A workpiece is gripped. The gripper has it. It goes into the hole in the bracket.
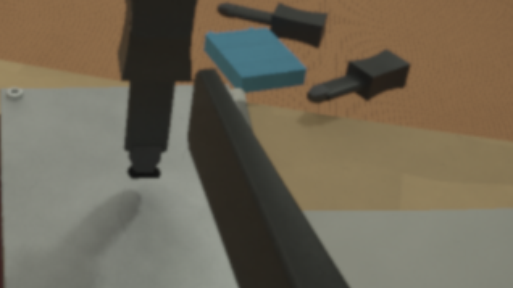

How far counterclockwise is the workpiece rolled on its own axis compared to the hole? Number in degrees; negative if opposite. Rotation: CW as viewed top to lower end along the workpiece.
-3.9
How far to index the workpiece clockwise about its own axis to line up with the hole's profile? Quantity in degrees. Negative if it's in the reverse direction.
-3.9
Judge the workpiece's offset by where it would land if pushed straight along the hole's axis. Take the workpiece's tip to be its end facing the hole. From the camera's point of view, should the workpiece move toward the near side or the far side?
Toward the far side.
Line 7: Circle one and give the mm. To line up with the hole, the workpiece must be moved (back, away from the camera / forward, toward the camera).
Back, away from the camera, 6 mm
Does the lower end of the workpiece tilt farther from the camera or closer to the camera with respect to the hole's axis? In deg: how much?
0.0°
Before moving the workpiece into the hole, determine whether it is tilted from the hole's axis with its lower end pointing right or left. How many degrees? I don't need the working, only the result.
0.0°
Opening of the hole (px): [144, 172]
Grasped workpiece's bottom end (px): [143, 168]
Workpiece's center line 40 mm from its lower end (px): [154, 57]
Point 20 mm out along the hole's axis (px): [149, 121]
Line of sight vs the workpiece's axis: 53.4°
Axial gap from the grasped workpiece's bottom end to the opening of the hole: 6 mm
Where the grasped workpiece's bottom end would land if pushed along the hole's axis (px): [141, 184]
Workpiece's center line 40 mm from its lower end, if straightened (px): [154, 57]
